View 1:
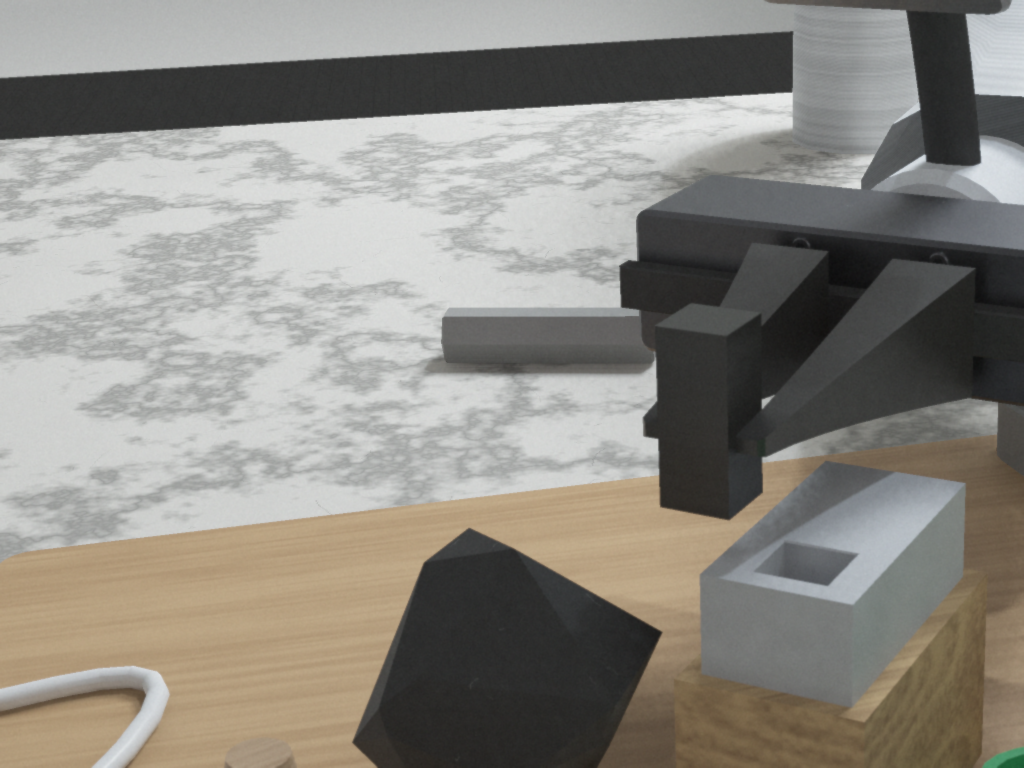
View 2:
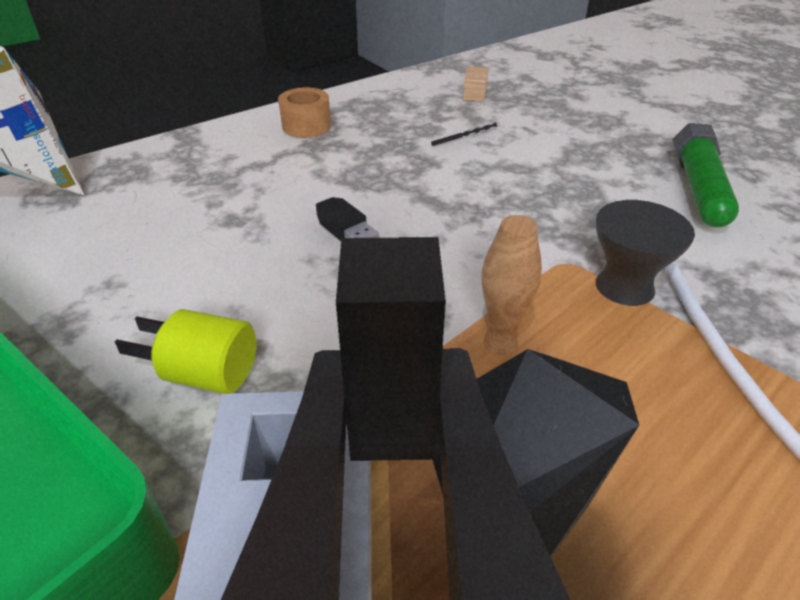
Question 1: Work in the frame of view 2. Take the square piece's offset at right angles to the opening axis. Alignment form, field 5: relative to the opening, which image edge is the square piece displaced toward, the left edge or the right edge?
Right edge
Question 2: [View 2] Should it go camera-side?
No.
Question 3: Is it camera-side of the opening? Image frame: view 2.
Yes.
